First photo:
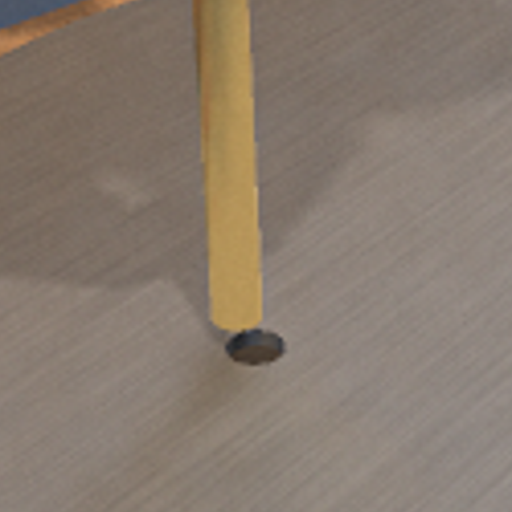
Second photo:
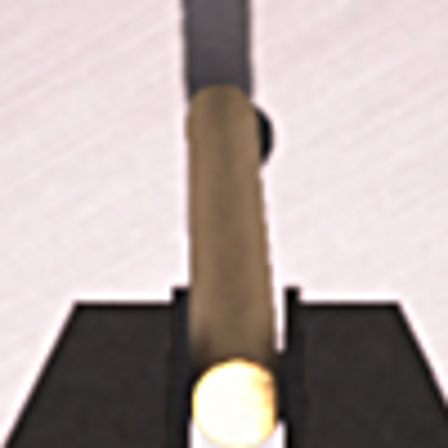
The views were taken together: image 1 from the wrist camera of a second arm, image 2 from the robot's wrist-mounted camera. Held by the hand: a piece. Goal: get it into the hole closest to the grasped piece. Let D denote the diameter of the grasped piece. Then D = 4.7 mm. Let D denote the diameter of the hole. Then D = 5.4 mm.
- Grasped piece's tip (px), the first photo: (237, 318)
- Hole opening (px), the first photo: (255, 347)
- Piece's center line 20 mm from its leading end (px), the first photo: (226, 128)
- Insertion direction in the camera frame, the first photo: [0.03, 0.88, 0.48]
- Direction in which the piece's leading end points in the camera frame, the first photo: [0.03, 0.88, 0.48]
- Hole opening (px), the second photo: (234, 138)
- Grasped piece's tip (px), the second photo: (220, 118)
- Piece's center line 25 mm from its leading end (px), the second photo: (228, 240)
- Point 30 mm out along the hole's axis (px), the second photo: (246, 289)
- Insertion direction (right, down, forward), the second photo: [-0.02, -0.38, 0.93]
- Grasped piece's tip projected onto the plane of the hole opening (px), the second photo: (219, 109)
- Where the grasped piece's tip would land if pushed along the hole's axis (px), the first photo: (238, 337)

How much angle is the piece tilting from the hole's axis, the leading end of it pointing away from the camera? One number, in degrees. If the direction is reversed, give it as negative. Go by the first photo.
0

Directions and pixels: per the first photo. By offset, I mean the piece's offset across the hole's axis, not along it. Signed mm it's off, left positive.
2 mm

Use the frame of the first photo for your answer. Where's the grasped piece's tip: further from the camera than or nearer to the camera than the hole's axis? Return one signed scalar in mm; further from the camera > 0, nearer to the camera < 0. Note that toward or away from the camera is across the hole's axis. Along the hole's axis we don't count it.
+2

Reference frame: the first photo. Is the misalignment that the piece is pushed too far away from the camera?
Yes

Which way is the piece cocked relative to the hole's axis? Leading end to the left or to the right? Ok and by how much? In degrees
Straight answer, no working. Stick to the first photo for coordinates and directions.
0°

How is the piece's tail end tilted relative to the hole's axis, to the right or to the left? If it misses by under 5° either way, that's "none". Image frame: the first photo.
none
